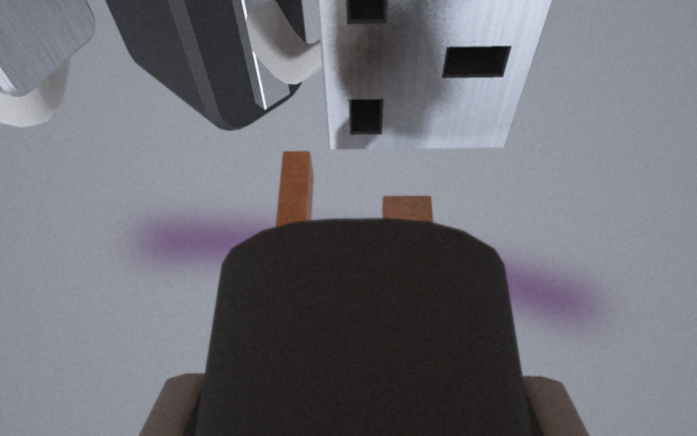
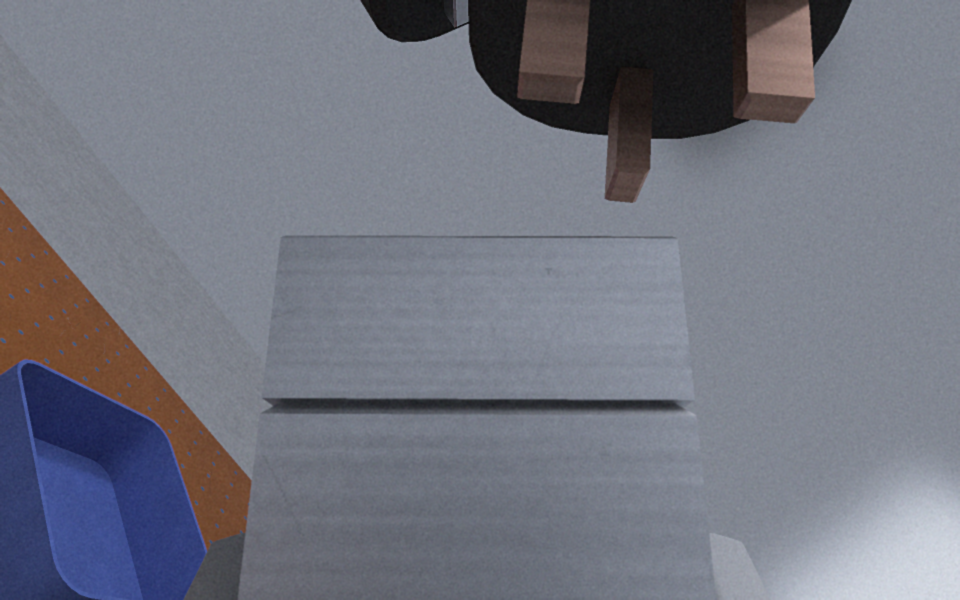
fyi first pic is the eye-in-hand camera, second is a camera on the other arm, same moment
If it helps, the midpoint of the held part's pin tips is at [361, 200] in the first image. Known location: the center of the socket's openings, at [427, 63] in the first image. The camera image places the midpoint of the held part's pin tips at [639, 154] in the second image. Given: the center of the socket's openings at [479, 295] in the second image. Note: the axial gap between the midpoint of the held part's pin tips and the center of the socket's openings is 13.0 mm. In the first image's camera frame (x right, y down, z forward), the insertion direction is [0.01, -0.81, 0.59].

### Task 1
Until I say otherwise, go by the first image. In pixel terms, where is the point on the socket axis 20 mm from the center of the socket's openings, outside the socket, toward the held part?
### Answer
[440, 157]

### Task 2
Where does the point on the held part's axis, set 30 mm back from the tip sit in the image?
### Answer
[362, 381]

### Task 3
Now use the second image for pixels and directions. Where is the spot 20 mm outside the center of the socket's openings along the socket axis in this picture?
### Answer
[479, 151]

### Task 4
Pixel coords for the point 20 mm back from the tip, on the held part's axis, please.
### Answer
[644, 13]

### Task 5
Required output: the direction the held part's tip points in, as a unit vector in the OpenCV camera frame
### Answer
[-0.11, 0.93, -0.34]

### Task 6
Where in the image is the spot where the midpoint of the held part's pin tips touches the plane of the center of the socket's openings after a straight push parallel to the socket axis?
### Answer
[649, 260]

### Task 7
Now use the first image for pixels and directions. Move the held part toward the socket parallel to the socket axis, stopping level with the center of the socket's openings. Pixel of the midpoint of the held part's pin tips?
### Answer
[361, 145]

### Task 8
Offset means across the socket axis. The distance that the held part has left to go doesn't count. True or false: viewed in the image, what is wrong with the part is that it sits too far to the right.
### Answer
False

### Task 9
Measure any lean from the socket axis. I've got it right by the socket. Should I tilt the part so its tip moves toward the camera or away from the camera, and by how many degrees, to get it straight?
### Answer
Tip away from the camera, 6°

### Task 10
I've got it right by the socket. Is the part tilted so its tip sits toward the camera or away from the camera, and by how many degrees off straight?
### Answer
Tip toward the camera, 6°

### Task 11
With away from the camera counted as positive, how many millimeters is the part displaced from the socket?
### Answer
16.8 mm
